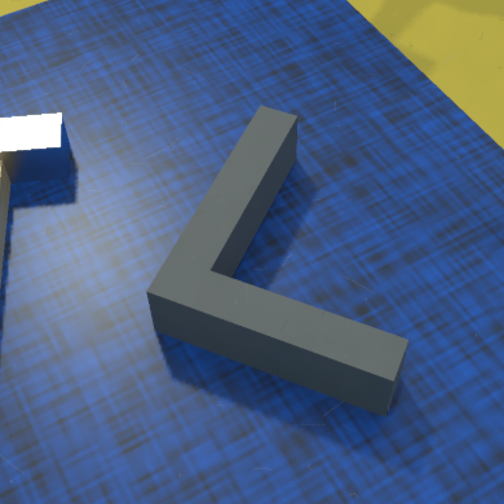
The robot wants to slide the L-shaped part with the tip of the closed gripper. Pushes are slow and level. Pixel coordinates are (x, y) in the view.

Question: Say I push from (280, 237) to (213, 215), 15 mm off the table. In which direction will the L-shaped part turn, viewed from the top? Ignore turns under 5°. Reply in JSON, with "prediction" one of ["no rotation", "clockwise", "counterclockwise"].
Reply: {"prediction": "counterclockwise"}
